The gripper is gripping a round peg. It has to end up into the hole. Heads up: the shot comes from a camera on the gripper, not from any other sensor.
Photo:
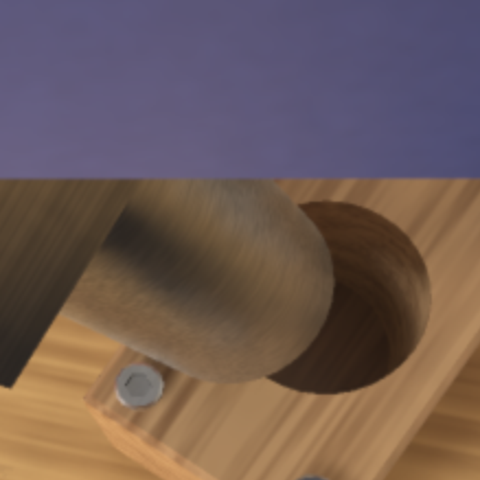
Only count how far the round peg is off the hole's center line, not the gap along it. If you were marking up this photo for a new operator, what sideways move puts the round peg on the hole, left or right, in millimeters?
Right, 11.5 mm
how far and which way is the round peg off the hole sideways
11.5 mm left
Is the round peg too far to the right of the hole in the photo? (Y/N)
N
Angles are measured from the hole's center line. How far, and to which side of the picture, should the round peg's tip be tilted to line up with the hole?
17° to the left
